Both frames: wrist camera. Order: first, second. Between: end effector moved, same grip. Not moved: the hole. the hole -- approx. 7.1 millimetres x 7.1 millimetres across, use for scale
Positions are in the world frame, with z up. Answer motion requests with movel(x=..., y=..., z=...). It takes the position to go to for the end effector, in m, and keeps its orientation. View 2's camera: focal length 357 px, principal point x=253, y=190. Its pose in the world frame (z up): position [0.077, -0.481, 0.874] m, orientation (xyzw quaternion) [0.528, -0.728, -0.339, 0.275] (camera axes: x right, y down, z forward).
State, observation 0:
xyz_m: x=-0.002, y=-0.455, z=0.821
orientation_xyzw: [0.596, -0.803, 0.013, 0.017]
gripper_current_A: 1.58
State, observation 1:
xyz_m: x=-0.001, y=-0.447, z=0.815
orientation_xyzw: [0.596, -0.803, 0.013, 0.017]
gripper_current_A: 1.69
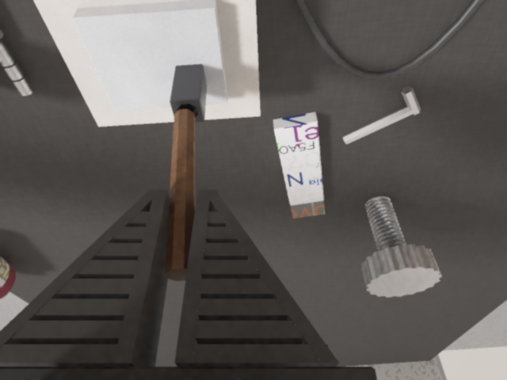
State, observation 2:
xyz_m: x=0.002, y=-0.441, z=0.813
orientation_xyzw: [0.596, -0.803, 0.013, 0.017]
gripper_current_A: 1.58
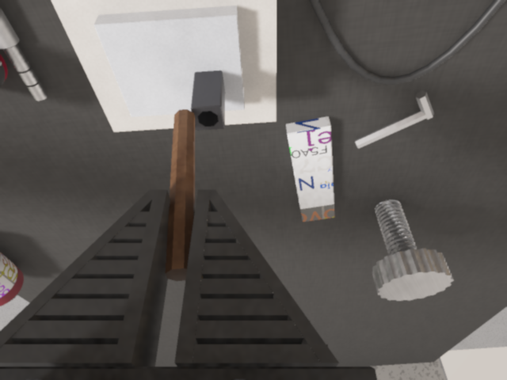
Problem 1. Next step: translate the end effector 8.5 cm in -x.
movel(x=-0.083, y=-0.441, z=0.813)
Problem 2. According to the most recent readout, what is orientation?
[0.596, -0.803, 0.013, 0.017]
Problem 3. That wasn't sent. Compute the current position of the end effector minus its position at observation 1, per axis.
x=0.003, y=0.006, z=-0.002
